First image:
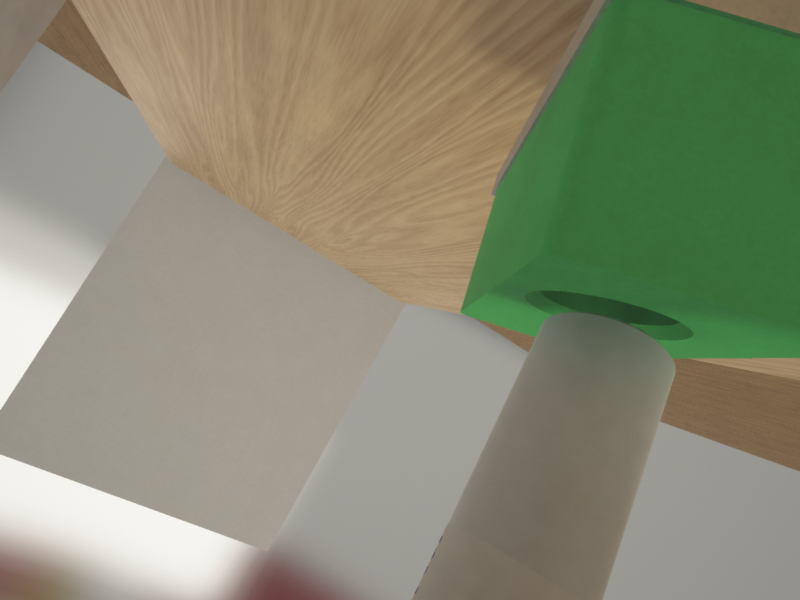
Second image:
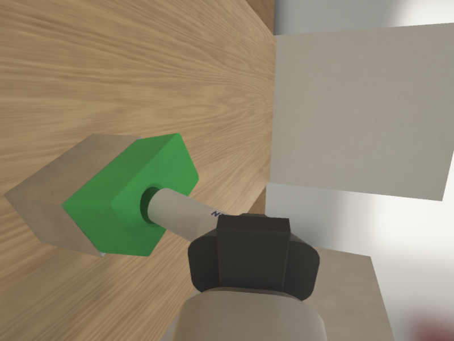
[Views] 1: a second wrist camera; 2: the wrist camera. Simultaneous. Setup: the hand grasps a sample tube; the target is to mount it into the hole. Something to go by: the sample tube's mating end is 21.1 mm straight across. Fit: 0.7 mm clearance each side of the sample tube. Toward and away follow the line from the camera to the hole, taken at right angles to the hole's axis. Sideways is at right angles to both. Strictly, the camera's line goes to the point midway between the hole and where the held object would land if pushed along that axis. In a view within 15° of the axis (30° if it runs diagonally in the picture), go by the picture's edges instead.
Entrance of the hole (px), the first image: [602, 316]
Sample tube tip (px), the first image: [605, 346]
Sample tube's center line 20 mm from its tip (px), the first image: [561, 456]
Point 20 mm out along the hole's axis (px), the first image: [572, 432]
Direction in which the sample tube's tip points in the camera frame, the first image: [0.49, -0.78, 0.38]
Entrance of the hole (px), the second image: [156, 205]
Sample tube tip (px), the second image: [160, 204]
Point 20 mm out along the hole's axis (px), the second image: [183, 204]
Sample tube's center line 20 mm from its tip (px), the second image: [186, 217]
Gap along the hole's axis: 4.9 mm
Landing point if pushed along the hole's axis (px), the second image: [154, 204]
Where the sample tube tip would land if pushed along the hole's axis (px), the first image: [612, 318]

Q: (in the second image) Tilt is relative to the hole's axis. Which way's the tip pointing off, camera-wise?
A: Away from the camera.

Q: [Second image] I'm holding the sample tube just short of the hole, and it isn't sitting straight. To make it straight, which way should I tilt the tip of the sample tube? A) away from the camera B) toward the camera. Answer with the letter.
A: B

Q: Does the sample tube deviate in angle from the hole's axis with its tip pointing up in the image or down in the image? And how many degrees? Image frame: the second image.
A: 20 degrees up

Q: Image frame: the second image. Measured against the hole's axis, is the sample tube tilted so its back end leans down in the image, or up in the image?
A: Down

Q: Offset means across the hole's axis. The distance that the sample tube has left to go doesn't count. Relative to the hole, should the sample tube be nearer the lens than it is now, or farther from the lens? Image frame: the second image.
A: Farther

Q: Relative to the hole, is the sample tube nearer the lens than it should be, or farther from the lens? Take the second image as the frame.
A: Nearer
